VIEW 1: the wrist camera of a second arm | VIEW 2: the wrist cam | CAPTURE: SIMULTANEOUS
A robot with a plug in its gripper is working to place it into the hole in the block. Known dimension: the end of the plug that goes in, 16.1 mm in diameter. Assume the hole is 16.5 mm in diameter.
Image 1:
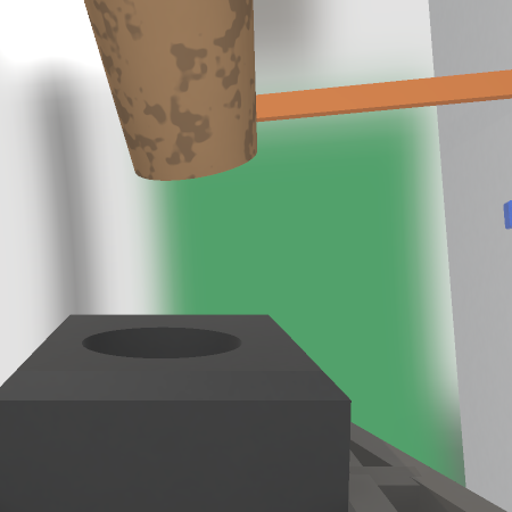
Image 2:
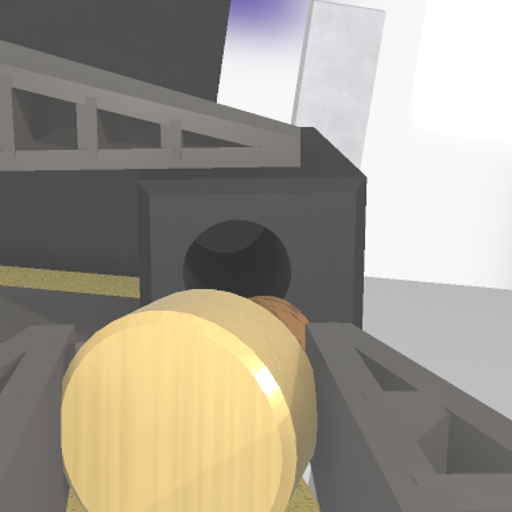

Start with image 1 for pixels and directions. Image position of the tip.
(195, 159)

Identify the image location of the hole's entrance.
(162, 341)

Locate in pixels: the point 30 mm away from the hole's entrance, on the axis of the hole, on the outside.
(161, 41)

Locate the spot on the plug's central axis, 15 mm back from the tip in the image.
(170, 6)

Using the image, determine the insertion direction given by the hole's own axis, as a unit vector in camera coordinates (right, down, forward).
[0.00, 0.99, 0.10]

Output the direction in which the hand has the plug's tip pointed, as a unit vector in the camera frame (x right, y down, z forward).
[0.17, 0.89, 0.43]

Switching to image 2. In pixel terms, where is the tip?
(266, 345)

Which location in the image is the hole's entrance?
(236, 272)

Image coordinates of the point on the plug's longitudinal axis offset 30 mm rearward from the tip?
(190, 418)

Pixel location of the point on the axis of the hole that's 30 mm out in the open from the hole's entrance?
(253, 358)

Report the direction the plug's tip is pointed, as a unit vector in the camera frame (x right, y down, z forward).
[0.36, -0.02, 0.93]

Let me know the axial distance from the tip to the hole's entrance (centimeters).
1.87 cm

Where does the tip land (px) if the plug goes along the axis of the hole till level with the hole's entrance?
(254, 294)

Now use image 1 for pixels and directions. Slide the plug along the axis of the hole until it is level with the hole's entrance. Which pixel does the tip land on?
(194, 336)

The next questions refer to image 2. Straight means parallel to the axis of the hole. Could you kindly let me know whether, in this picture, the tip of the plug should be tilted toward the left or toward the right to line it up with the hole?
The tip should be tilted toward the left.

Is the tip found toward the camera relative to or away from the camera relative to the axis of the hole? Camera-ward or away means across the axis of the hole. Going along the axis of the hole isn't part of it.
Away

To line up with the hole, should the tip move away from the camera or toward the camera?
Toward

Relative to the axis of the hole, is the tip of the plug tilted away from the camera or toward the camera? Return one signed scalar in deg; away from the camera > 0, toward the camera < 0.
14

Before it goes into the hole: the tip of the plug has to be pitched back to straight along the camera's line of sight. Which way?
Toward the lens
